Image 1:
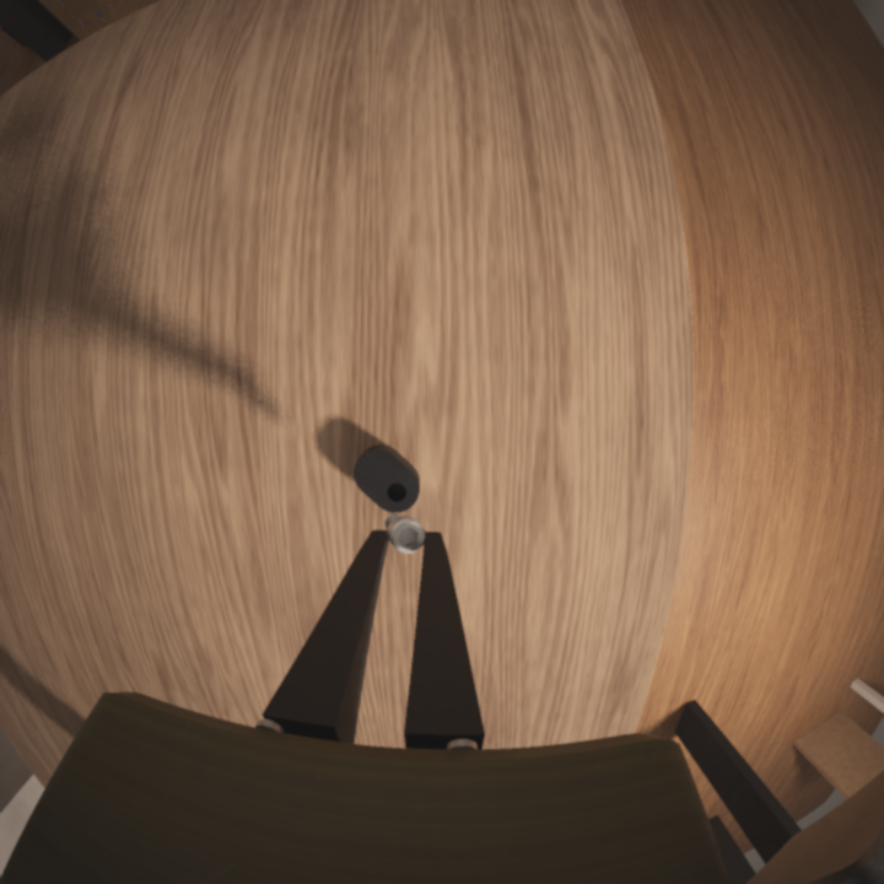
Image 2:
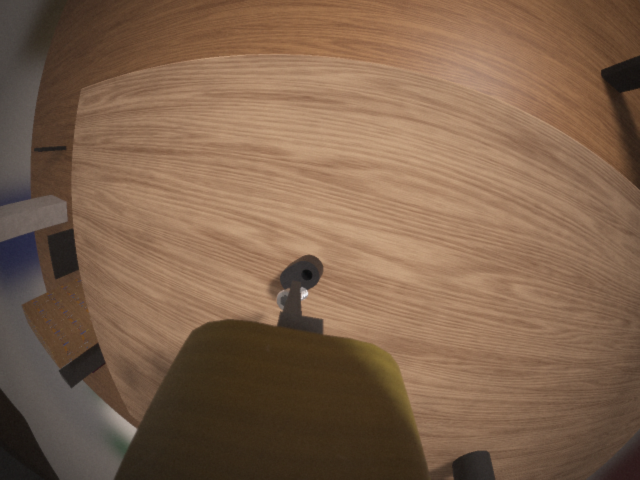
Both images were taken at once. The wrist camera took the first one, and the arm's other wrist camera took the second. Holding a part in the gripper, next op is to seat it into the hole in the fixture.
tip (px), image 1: x=393, y=523
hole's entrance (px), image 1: x=396, y=492
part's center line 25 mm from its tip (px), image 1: x=407, y=535
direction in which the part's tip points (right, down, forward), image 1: [-0.30, 0.02, 0.96]
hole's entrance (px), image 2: x=306, y=274
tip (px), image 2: x=302, y=293
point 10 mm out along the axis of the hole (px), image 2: x=303, y=280
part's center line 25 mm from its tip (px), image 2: x=287, y=300
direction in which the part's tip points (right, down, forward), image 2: [0.31, 0.03, 0.95]
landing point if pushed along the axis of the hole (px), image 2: x=313, y=276
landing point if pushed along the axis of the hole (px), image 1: x=398, y=503
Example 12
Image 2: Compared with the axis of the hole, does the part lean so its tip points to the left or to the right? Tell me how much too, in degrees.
right, 5.2°
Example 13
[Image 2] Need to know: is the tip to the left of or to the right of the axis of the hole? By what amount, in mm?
right, 5.1 mm
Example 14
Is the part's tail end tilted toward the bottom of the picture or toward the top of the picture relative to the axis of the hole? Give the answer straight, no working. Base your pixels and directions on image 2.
up
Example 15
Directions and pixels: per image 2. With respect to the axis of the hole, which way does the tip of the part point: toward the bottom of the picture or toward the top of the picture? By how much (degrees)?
down, 16.2°
